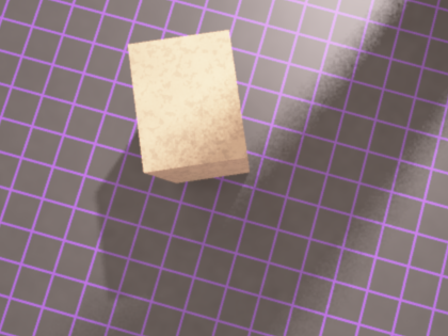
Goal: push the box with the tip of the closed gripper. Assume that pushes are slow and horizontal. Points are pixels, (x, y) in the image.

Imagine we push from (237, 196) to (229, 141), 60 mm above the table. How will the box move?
It slides, and turns counterclockwise by about 15° (seen from above).
